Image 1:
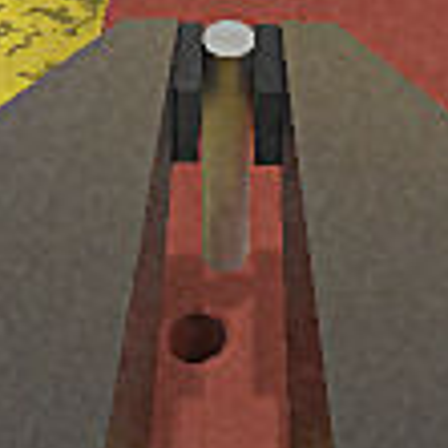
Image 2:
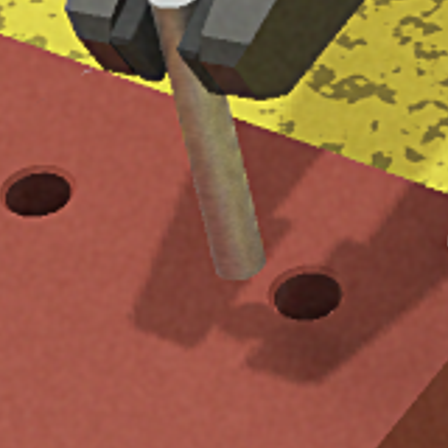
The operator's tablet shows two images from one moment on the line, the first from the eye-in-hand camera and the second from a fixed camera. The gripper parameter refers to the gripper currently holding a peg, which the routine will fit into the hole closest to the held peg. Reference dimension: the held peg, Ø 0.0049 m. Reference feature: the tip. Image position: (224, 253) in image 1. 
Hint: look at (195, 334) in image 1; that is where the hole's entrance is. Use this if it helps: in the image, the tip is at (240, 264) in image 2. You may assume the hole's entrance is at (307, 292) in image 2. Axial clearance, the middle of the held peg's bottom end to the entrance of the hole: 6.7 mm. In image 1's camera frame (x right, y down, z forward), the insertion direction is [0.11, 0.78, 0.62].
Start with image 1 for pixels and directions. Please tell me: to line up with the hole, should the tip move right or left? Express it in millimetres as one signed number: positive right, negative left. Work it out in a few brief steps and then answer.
Tip at (224, 253), hole at (195, 334)
Gap along the axis ≈ 6.7 mm
Pushed straight in, it lands at (230, 294)
Its miss has a component of 41.9 px right
Scale that way ≈ 9.29 px/mm
Offset = 41.9 / 9.29 = 4.5 mm
=> -4.5
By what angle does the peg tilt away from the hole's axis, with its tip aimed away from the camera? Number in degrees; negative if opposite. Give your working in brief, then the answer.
If it were straight, the peg would be seen about 42° from end-on
It's seen about 39° from end-on
Its top leans 42 - 39 = 3° toward the camera, so its tip points away from the camera
=> 3
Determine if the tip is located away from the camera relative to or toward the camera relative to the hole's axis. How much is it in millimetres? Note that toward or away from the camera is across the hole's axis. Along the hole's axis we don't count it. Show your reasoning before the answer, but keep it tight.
Image 1: tip at (224, 253), hole at (195, 334)
Image 2: tip at (240, 264), hole at (307, 292)
Let g be the gap along the axis, d the offset away from image 1's camera, and s the offset to the right in image 1
s ≈ 4.5 mm
In image 1 it looks 7.6 mm out along the axis: 0.63 g + 0.78 d - 0.02 s = 7.6
In image 2 it looks 3.5 mm out along the axis: 0.73 g - 0.62 d + 0.3 s = 3.5
Solving: g = 6.7 mm, d = 4.4 mm
=> 4.4 mm away
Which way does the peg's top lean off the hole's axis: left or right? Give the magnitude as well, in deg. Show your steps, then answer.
Tip at (224, 253)
30 mm back along its center line: (228, 51)
If it were straight, that would be at (190, 43)
The difference has a component of 36.1 px right
At about 10.58 px/mm, that's 36.1 / 10.58 = 3.4 mm
Its top leans asin(3.4 / 30) = 7° that way, so its tip points left
=> 7° right
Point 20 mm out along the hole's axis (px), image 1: (171, 206)
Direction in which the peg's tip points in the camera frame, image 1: [-0.01, 0.75, 0.66]
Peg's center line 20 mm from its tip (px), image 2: (200, 95)
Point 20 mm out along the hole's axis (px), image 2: (287, 138)
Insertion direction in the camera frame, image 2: [0.05, 0.78, 0.63]
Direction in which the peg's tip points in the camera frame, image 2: [0.14, 0.83, 0.55]
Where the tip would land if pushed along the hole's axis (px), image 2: (247, 315)
